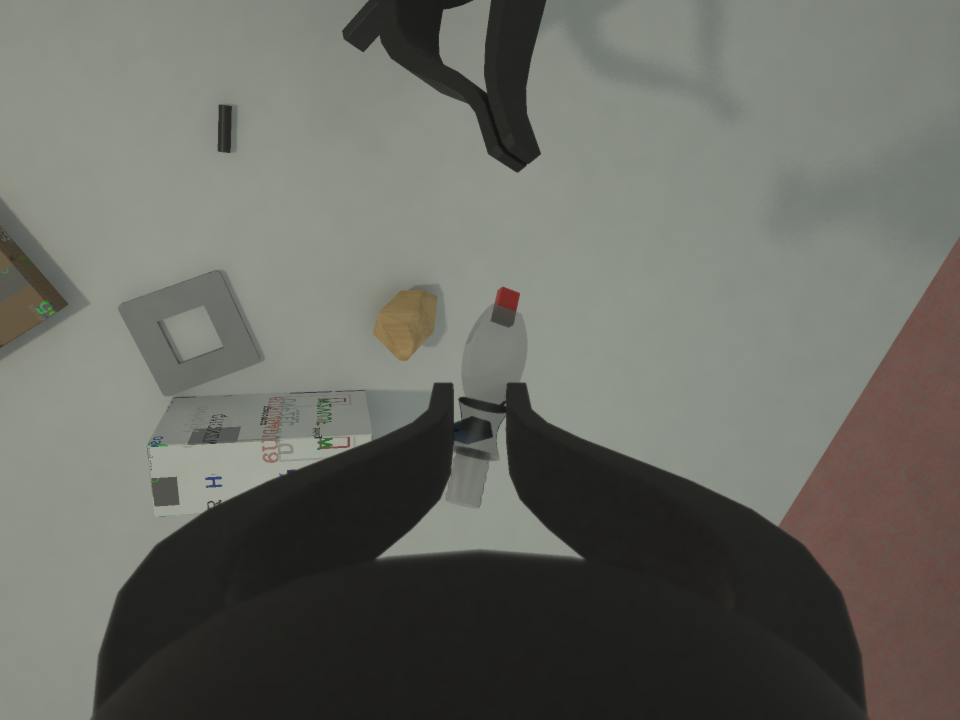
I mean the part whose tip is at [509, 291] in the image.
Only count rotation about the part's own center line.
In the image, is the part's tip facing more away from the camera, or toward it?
Away
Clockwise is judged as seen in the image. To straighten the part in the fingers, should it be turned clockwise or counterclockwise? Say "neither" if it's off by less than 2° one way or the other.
Counterclockwise
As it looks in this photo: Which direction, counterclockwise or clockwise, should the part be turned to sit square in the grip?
Counterclockwise
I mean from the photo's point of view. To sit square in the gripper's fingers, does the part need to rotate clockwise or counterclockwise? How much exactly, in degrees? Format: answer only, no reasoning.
22.6° counterclockwise
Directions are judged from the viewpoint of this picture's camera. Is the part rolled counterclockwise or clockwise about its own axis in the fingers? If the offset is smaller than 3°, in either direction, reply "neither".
Clockwise
